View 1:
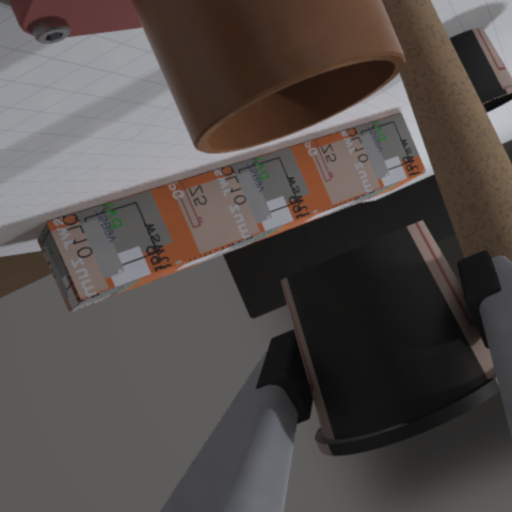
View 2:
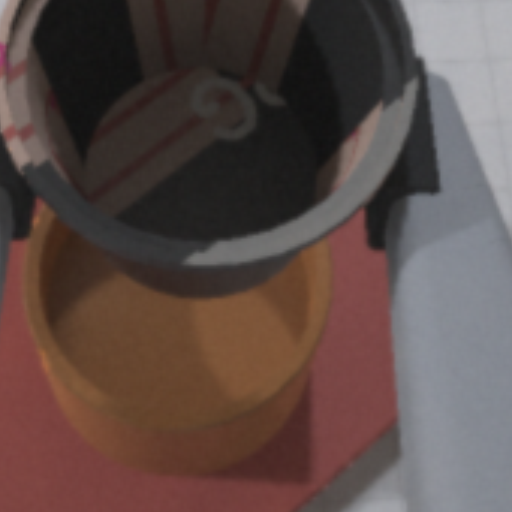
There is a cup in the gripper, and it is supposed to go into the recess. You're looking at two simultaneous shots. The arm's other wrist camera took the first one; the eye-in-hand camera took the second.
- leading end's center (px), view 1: [351, 250]
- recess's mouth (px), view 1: [302, 107]
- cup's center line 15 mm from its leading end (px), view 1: [387, 333]
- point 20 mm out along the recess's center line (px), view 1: [351, 223]
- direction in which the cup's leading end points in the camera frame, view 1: [-0.39, -0.92, -0.04]
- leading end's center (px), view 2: [201, 176]
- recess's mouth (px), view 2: [178, 271]
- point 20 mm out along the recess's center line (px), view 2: [178, 214]
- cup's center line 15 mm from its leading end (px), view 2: [203, 118]
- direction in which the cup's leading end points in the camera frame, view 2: [-0.04, 0.47, 0.88]
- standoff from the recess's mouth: 24 mm
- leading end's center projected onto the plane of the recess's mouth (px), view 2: [198, 248]
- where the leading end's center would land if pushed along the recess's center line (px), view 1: [294, 115]
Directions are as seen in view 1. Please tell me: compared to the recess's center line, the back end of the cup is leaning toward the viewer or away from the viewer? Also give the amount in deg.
0°
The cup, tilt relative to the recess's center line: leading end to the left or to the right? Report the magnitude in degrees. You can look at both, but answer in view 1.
0°
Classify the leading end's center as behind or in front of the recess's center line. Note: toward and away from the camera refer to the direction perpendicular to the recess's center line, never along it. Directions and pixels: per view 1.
behind
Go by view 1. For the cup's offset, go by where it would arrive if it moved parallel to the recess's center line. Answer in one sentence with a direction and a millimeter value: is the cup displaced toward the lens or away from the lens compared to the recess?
It is displaced 3 mm away from the lens.
